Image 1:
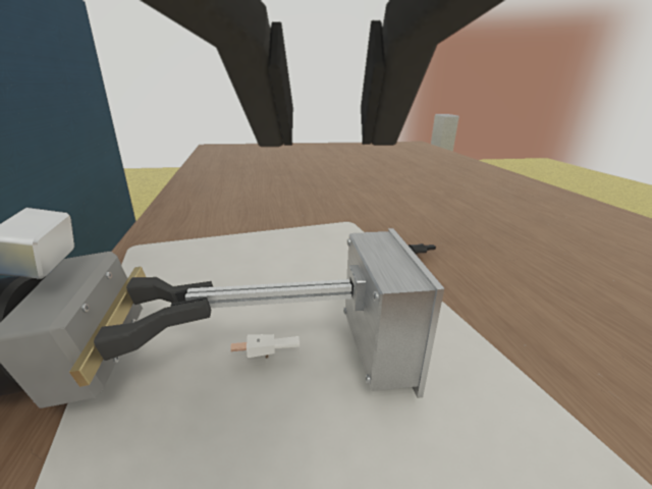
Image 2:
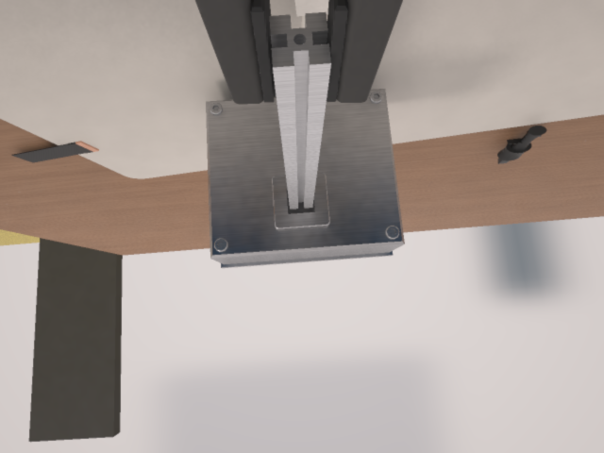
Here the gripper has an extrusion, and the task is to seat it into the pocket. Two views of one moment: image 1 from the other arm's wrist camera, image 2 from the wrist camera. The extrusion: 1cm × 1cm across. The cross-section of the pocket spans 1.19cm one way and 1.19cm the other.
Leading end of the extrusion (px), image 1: [349, 288]
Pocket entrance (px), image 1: [351, 287]
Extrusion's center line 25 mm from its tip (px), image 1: [314, 291]
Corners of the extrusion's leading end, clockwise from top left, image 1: [348, 279], [351, 286], [350, 298], [348, 291]
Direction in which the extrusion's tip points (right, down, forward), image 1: [0.99, -0.04, 0.14]
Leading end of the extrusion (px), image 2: [300, 197]
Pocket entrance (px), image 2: [300, 200]
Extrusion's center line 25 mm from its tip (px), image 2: [300, 181]
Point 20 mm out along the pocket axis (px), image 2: [300, 187]
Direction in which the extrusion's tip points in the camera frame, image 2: [0.01, 0.19, 0.98]
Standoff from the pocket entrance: 1 mm
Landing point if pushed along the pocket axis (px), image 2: [300, 198]
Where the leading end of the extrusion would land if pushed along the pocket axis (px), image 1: [351, 288]

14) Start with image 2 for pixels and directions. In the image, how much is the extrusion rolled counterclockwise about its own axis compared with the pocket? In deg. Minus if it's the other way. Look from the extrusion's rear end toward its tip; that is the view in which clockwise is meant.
0

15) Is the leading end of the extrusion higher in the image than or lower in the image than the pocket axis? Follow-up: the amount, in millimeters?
1 mm higher

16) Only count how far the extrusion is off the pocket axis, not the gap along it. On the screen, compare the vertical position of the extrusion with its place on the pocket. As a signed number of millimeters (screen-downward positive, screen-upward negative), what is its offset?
-1 mm

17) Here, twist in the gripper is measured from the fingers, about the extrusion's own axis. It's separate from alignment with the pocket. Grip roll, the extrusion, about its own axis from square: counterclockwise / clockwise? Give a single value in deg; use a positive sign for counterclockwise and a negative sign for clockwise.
4

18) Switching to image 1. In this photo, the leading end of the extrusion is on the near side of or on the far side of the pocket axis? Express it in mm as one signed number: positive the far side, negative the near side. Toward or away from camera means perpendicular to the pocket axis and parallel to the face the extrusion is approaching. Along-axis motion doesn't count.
0
